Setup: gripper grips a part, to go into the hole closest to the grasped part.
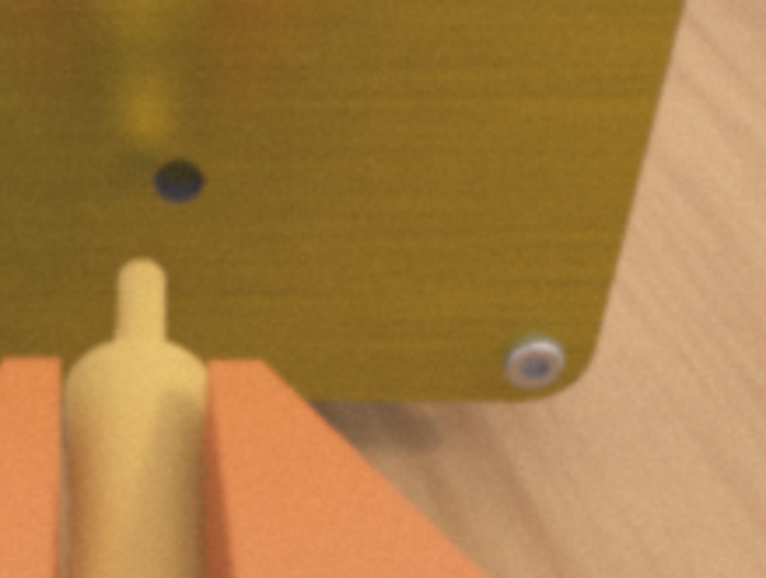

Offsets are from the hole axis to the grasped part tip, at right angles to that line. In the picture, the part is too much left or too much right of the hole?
Too much left
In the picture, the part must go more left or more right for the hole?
More right
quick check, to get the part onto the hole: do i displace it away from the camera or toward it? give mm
toward the camera, 3.3 mm
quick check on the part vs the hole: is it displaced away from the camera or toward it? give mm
away from the camera, 3.3 mm
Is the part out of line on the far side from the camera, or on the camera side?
On the far side from the camera, 3.3 mm.
